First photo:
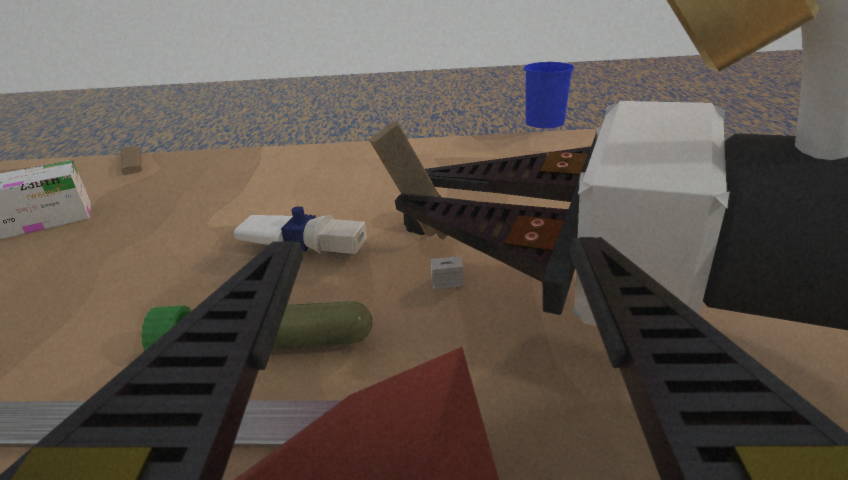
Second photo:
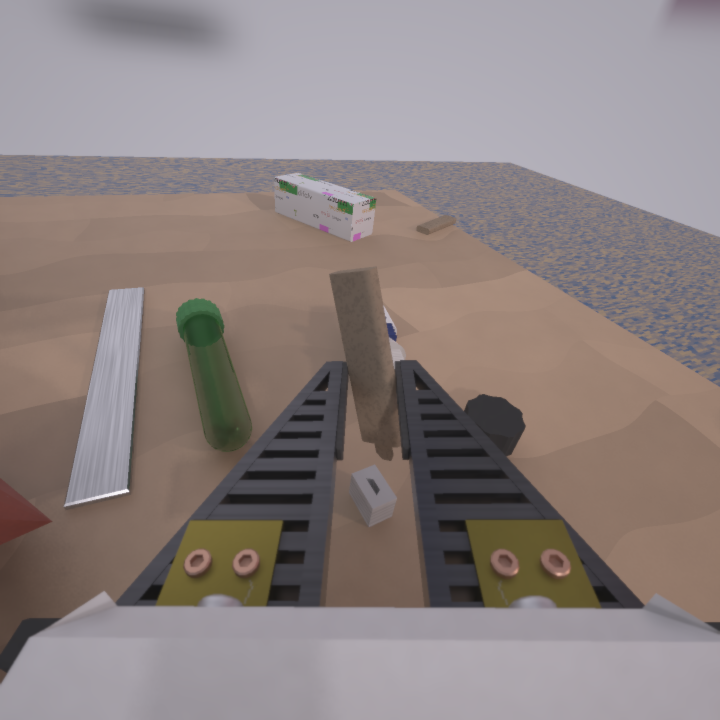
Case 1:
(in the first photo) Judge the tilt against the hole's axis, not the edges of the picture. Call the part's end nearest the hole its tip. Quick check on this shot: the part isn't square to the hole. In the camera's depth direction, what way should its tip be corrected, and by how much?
Toward the camera, 8.5°

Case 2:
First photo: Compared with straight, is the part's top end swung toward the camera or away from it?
The top end is swung toward the camera.

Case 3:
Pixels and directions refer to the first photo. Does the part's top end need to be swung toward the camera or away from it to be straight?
The top end needs to be swung away from the camera.

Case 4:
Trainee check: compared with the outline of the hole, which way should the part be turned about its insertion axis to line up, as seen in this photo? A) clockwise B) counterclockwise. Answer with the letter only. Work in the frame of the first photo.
A

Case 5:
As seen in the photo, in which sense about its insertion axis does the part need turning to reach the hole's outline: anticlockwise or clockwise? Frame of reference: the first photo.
clockwise

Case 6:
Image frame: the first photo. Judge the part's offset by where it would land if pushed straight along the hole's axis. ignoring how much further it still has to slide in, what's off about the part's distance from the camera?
it's too far

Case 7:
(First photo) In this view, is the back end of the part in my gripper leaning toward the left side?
Yes

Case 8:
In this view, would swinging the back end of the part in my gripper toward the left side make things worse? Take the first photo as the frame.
Yes

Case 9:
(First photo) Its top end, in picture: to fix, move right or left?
right
